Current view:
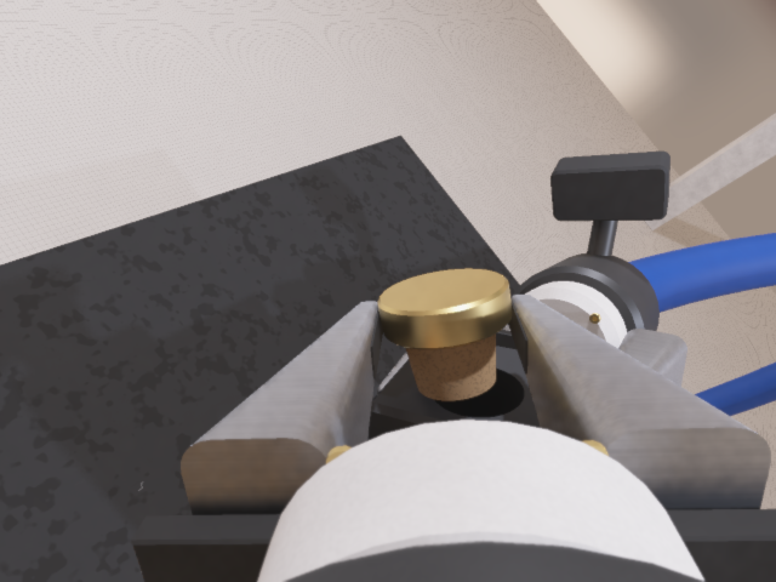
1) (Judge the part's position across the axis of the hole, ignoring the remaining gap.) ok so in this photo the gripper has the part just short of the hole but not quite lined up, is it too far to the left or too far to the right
too far to the left
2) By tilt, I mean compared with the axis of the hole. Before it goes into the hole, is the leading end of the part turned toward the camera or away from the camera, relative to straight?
toward
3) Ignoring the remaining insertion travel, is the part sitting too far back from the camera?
Yes.
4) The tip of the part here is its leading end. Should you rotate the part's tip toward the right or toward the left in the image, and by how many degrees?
Toward the left, 8°
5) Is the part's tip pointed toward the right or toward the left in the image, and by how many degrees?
Toward the right, 8°
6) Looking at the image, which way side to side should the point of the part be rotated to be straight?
Left
